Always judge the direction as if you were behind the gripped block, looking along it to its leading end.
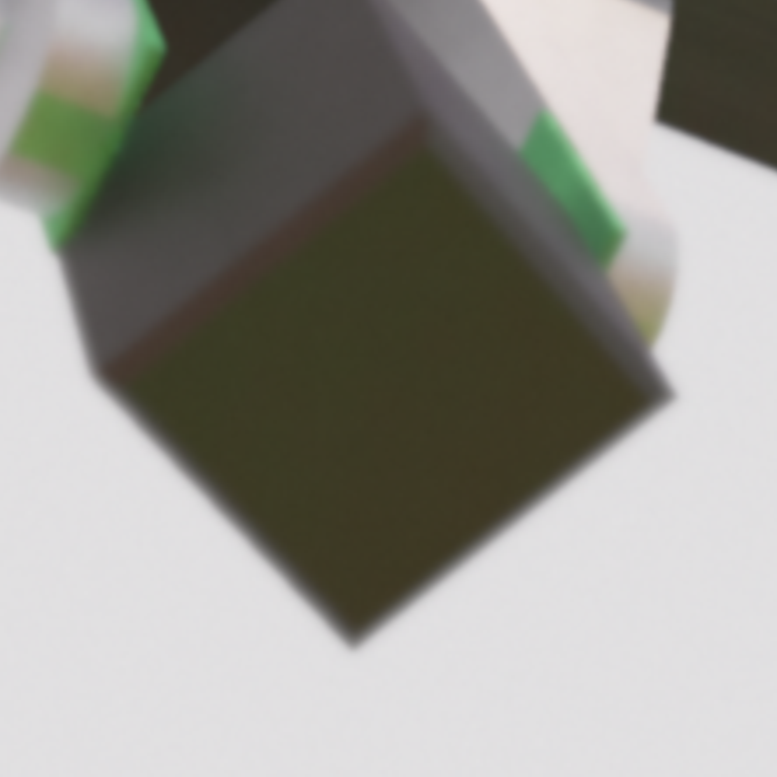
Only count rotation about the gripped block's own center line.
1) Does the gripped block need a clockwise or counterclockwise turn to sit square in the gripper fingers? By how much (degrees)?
clockwise, 26°
